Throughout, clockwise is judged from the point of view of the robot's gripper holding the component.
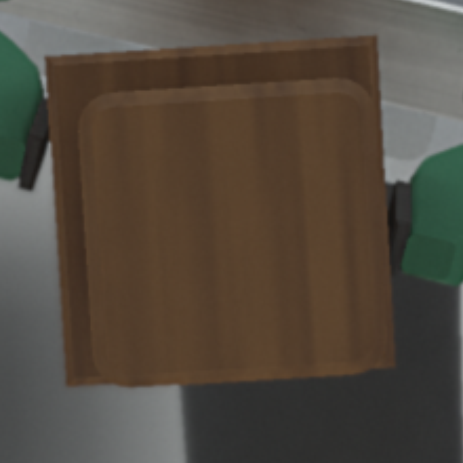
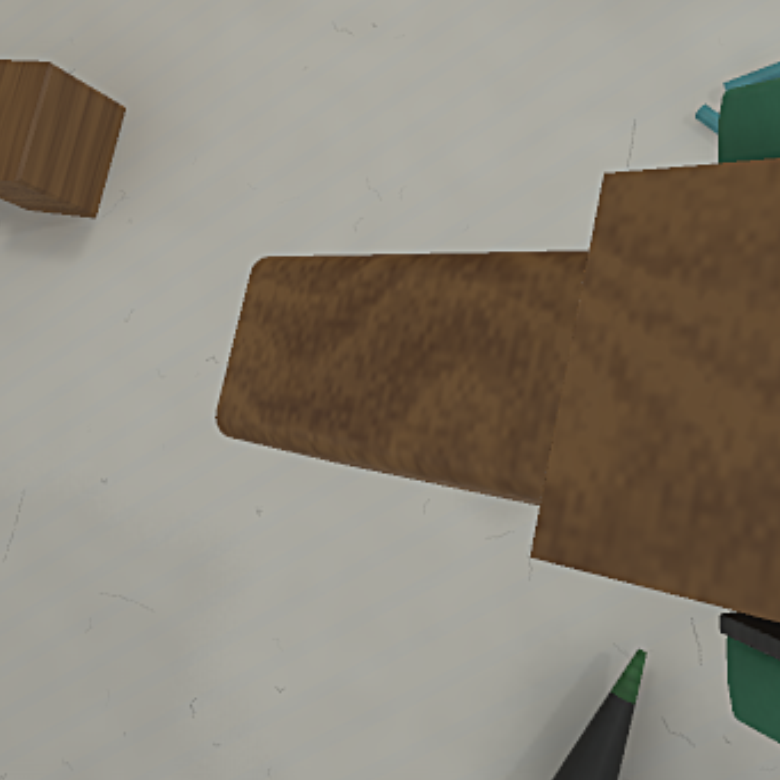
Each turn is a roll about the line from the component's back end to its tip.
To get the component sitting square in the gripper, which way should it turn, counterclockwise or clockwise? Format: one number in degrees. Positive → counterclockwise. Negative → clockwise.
17
